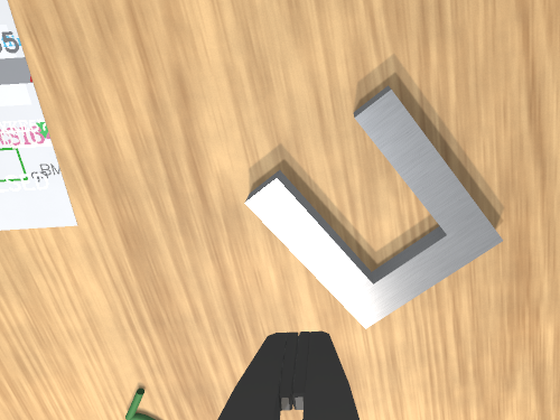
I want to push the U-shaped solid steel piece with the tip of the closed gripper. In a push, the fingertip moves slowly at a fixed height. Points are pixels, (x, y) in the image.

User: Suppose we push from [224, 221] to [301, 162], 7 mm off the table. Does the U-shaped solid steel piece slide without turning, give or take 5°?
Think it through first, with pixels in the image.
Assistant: In the image, it goes mostly right.
The center of mass is at [384, 227].
The push's line passes above the center of mass.
Pushing right, above the center of mass, turns it clockwise.
Answer: No
